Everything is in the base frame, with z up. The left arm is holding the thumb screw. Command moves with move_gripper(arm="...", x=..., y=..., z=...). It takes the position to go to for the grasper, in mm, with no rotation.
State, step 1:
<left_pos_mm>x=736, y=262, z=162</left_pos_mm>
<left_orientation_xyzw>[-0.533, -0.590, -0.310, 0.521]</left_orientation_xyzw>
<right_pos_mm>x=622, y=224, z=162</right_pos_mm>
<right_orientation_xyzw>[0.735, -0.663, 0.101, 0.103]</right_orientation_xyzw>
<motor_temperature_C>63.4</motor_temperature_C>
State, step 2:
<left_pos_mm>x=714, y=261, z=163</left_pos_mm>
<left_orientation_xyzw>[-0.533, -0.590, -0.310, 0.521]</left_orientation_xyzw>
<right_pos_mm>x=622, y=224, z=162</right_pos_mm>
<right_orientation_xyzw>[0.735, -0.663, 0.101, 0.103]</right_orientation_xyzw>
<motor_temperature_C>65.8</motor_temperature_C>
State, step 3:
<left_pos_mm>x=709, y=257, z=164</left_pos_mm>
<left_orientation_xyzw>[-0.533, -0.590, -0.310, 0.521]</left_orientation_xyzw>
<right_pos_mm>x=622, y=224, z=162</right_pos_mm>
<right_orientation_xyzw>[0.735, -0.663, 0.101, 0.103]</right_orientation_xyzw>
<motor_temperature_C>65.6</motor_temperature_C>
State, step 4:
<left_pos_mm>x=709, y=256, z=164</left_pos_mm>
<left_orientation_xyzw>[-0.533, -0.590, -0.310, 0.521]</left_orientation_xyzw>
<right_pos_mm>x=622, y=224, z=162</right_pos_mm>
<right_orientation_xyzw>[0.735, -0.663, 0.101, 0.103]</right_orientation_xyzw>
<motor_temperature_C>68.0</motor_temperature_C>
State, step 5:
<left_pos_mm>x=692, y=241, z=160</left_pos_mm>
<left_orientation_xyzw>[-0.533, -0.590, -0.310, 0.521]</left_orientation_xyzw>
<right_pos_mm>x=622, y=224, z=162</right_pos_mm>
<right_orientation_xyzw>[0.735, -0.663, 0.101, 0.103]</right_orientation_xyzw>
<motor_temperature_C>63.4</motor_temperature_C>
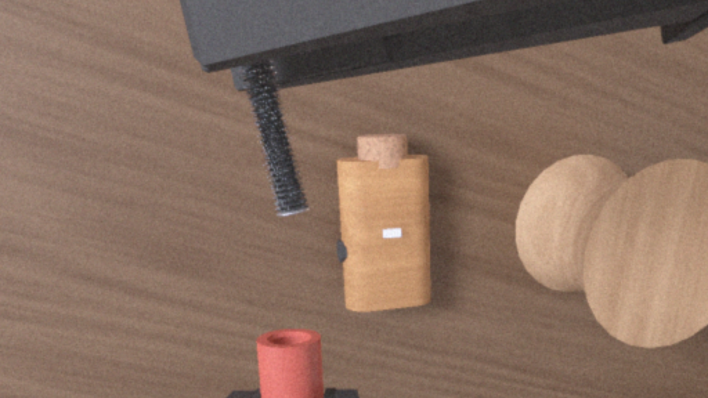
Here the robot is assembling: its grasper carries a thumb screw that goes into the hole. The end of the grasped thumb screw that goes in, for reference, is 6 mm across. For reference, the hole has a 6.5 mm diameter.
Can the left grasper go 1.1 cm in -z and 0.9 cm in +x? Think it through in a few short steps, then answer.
Now at x=692, y=241, z=160
Move by x=9, y=0, z=-11
x: 692 + 9 = 701
y: 241 + 0 = 241
z: 160 - 11 = 149
Final answer: move_gripper(arm="left", x=701, y=241, z=149)

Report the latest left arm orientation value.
[-0.533, -0.590, -0.310, 0.521]
